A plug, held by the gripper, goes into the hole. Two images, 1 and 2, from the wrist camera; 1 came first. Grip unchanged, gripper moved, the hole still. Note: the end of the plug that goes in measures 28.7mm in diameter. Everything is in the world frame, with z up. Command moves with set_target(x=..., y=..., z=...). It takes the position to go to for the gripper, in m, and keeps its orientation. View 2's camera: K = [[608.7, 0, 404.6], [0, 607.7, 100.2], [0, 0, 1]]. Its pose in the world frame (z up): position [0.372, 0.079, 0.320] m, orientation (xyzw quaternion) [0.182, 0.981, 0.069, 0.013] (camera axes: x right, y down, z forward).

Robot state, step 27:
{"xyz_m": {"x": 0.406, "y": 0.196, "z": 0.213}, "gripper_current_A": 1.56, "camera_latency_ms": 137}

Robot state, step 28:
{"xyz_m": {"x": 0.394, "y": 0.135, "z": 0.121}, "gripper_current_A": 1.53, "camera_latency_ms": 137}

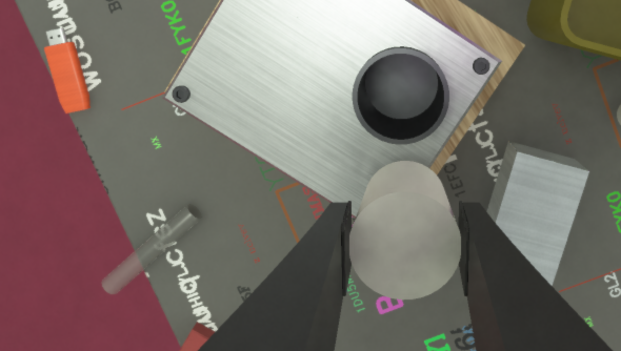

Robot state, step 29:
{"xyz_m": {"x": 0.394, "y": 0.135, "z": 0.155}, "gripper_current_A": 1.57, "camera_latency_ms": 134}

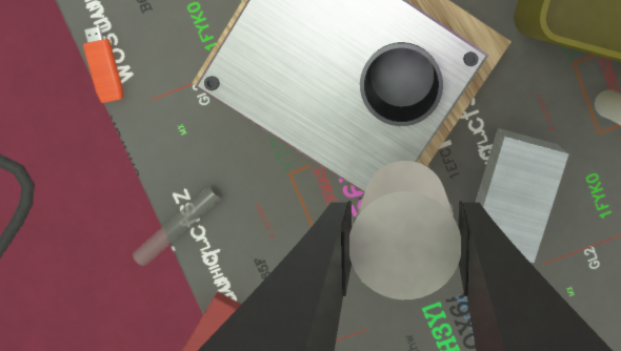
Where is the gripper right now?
{"x": 0.394, "y": 0.135, "z": 0.155}
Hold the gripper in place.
set_target(x=0.394, y=0.135, z=0.155)
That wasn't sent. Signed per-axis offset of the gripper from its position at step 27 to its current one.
{"x": -0.012, "y": -0.061, "z": -0.058}
